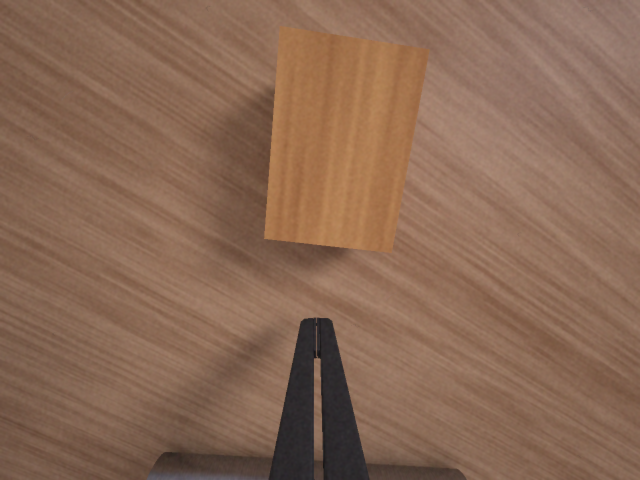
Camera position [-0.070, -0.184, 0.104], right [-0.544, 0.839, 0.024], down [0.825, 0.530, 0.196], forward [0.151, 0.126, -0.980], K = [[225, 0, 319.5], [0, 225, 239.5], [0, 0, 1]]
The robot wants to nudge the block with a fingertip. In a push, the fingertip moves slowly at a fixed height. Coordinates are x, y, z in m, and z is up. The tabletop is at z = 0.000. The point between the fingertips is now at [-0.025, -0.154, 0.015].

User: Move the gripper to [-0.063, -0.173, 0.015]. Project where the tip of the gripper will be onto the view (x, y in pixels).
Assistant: [328, 225]

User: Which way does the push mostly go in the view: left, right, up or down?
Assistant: up

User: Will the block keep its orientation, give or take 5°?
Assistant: Yes.

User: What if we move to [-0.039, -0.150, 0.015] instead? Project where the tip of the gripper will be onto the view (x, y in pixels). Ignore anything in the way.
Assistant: [340, 300]
